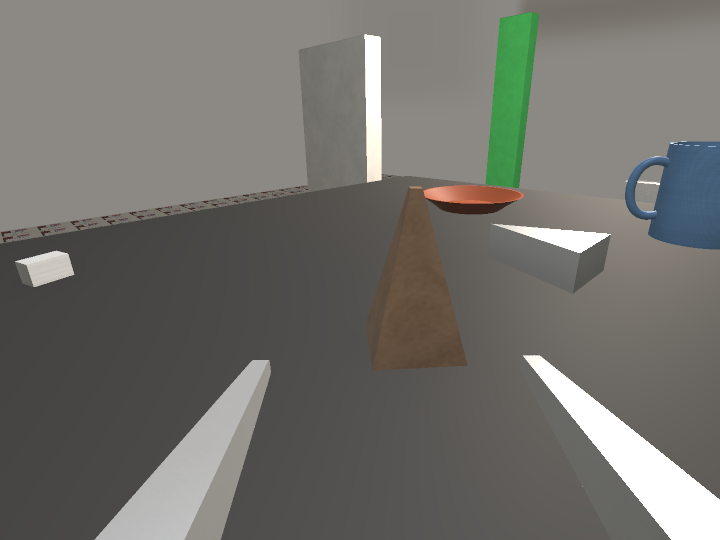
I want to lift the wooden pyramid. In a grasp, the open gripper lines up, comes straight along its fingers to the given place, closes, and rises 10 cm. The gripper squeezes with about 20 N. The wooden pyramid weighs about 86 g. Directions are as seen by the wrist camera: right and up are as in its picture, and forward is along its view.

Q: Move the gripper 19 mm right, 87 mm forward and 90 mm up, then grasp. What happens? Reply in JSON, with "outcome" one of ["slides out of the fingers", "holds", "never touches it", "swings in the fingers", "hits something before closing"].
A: {"outcome": "never touches it"}

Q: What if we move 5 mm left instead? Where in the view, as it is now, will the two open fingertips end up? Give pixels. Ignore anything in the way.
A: (257, 365) and (507, 361)

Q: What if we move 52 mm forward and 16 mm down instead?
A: (293, 372) and (478, 369)
